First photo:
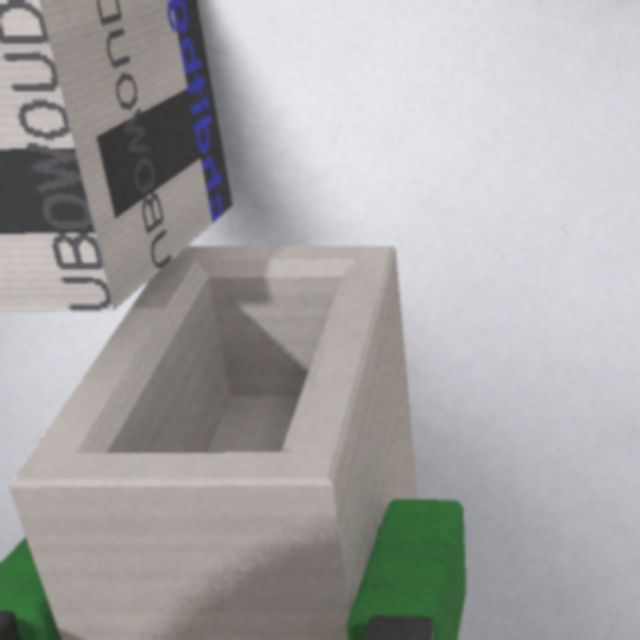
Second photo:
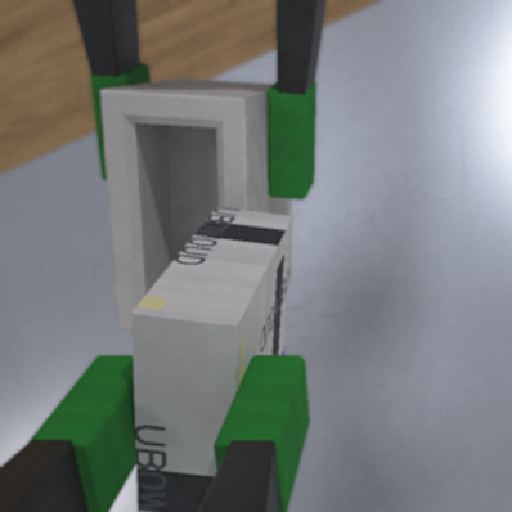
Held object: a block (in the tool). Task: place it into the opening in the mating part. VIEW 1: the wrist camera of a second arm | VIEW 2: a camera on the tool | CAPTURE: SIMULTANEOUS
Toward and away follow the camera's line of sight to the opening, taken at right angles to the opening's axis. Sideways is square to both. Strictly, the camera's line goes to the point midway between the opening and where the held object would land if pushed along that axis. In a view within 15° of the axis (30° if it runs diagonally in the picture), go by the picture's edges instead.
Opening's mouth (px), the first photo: (236, 341)
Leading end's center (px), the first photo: (119, 252)
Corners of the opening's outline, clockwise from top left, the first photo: (205, 264), (340, 264), (277, 442), (100, 442)
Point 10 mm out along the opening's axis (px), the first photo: (216, 232)
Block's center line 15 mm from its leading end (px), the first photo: (80, 84)
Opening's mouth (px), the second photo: (177, 221)
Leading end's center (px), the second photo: (251, 296)
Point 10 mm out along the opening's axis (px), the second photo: (155, 235)
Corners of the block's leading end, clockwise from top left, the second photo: (217, 206), (292, 216), (282, 377), (213, 369)
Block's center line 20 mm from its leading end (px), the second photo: (221, 354)
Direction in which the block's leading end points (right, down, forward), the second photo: [0.02, -0.42, 0.91]
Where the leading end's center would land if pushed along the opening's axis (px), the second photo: (256, 290)
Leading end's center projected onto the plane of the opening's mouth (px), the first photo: (126, 284)

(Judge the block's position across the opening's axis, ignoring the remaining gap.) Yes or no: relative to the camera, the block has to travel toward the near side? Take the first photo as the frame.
Yes

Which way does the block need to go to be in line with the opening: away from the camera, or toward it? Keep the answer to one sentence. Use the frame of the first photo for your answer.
It needs to go toward the camera.

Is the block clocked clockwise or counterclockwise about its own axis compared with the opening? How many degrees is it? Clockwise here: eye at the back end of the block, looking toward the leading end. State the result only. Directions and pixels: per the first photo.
4° clockwise

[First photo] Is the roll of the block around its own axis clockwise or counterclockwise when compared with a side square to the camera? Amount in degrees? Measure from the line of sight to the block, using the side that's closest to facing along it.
27° clockwise

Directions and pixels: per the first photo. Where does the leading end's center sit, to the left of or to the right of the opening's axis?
Left

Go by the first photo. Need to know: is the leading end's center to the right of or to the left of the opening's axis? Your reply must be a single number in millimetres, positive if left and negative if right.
8.1

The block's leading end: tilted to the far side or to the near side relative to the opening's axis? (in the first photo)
Near side

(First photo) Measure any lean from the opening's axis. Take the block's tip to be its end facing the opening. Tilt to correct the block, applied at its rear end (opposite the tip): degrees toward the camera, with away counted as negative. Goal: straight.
6°

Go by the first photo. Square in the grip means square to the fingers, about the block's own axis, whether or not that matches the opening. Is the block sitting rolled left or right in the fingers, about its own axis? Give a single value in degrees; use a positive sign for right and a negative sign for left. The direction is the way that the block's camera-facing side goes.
-8

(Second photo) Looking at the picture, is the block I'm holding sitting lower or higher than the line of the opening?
lower

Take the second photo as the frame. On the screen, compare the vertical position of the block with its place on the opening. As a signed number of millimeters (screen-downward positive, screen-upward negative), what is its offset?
+11.6 mm

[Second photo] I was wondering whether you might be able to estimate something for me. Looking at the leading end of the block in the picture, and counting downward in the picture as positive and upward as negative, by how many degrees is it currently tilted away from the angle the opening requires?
-6°

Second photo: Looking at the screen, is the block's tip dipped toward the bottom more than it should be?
No
